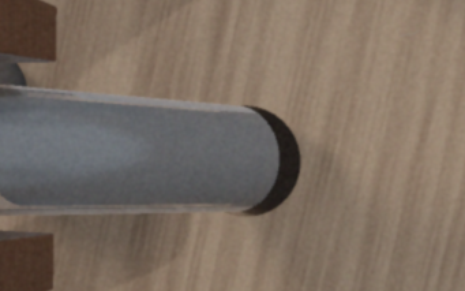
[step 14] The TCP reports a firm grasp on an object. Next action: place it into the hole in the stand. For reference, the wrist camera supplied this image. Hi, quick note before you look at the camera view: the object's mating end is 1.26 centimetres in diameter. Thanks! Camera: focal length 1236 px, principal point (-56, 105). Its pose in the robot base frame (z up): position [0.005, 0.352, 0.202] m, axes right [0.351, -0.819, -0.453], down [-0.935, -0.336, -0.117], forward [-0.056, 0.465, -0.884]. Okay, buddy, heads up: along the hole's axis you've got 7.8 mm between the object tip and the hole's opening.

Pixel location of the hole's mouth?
(244, 161)
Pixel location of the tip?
(236, 158)
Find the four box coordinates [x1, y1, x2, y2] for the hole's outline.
[190, 105, 300, 216]
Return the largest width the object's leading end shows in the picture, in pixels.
95 px
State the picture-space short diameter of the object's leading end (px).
81 px
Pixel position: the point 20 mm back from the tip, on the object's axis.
(133, 155)
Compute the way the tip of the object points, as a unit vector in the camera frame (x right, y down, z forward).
[0.72, 0.05, 0.69]
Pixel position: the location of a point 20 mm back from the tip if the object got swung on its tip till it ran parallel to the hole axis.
(186, 159)
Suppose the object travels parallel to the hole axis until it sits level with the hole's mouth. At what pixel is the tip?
(253, 158)
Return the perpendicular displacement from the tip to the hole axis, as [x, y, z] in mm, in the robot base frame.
[-0.7, 0.9, 0.0]
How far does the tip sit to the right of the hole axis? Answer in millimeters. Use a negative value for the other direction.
1.1
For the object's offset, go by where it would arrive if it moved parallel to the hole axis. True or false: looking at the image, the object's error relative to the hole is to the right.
True
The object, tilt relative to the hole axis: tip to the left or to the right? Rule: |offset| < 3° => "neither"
Right
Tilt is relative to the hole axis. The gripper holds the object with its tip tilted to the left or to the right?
The tip is tilted to the right.
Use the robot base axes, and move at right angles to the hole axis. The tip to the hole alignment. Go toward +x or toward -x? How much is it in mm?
-x, 0.7 mm
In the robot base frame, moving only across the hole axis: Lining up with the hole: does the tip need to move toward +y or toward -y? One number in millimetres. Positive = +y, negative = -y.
0.9
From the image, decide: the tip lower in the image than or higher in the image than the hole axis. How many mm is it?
Higher, 0.3 mm
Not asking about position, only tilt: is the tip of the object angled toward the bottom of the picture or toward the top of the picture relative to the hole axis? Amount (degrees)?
Down, 1.2°
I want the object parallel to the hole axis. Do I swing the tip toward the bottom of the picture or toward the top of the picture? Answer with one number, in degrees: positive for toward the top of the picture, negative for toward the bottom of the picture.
1.2
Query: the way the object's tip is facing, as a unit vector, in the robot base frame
[0.17, -0.29, -0.94]
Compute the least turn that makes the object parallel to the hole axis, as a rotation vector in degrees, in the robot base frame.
[17, 5, 1]
